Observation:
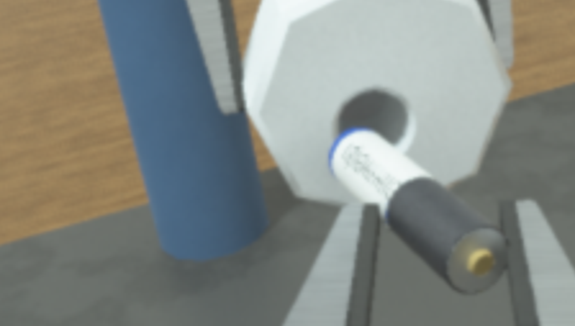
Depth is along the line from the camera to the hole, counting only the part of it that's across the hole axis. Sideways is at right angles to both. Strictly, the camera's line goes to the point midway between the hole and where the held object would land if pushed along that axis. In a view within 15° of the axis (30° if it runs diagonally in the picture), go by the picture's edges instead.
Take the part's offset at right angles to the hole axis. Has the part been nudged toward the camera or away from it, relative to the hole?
Away from it

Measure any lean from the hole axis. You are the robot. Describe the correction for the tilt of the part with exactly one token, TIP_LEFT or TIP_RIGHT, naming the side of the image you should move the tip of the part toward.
TIP_RIGHT

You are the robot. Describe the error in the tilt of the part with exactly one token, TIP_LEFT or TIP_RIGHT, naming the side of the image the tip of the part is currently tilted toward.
TIP_LEFT

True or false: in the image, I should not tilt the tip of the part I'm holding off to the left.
True

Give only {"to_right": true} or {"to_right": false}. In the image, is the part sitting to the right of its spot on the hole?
{"to_right": false}
